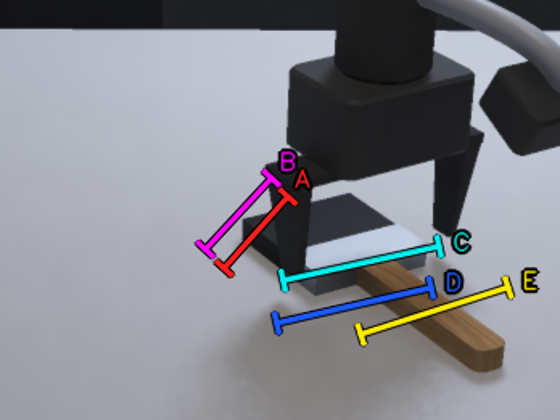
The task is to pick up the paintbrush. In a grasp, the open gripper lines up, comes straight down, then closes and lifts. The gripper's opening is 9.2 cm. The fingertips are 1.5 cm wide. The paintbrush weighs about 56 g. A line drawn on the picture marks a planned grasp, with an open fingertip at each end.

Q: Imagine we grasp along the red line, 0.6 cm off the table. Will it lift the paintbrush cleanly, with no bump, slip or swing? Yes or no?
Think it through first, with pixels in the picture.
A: Open fingertips: (224, 268) and (287, 196)
Way in: clear.
The fingers overlap it by 0.6 cm from their tips.
They meet a corner or a slope.
That's too steep for friction to hold.
Answer: No
